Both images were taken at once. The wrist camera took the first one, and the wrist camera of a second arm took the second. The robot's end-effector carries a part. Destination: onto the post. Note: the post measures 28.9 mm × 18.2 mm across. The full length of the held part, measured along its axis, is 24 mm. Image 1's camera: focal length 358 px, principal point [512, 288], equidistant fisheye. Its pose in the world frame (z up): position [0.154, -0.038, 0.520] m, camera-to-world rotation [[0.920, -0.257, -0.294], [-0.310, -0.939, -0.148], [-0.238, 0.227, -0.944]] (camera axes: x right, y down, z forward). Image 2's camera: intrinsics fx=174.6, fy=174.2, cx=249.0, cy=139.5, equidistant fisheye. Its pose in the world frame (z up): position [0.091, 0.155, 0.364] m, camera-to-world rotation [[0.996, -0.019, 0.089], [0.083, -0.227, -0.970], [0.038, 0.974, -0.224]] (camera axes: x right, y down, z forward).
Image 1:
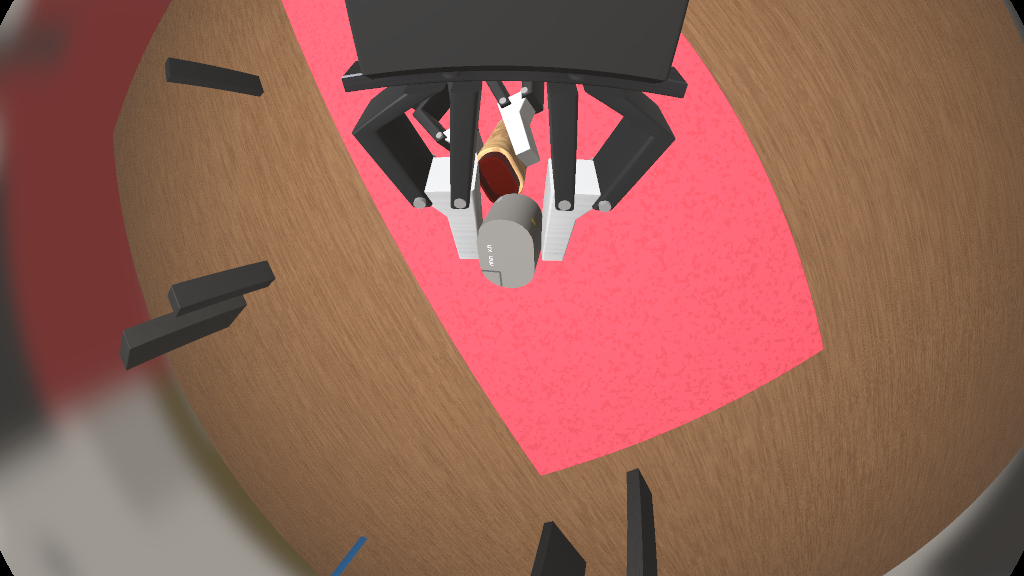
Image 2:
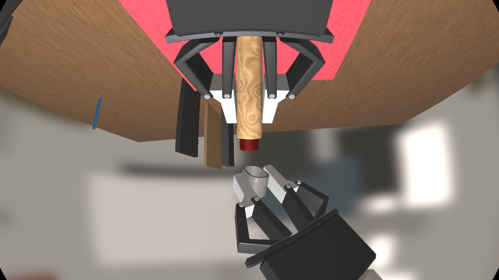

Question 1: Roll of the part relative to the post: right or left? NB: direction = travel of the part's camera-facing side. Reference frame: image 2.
Right

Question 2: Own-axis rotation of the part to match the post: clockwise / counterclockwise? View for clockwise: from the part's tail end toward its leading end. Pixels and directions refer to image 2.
Counterclockwise

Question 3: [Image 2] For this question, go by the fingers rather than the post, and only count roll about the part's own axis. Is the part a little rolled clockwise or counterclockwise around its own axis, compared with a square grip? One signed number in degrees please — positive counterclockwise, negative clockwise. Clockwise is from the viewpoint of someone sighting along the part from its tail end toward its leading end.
5

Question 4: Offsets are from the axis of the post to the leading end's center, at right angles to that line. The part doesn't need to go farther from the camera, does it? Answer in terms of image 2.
No, it doesn't.

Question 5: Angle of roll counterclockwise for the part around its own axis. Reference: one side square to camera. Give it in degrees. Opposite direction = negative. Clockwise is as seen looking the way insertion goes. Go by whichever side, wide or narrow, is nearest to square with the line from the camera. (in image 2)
-30

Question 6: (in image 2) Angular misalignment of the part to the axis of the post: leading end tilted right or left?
Right
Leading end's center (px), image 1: [517, 226]
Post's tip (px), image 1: [496, 181]
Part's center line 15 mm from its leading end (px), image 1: [510, 243]
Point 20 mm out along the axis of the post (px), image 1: [491, 195]
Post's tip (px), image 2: [249, 147]
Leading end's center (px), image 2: [255, 171]
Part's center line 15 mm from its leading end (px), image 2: [253, 183]
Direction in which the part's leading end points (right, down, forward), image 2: [0.15, -0.97, -0.20]
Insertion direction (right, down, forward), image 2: [0.00, -0.98, -0.21]
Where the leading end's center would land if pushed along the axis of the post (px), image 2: [256, 143]
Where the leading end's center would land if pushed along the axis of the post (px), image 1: [521, 200]

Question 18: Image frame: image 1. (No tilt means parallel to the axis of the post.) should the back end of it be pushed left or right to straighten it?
right

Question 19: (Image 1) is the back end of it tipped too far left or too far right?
left

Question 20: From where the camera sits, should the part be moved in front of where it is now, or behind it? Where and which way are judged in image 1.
in front

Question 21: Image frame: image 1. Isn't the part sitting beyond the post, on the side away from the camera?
Yes
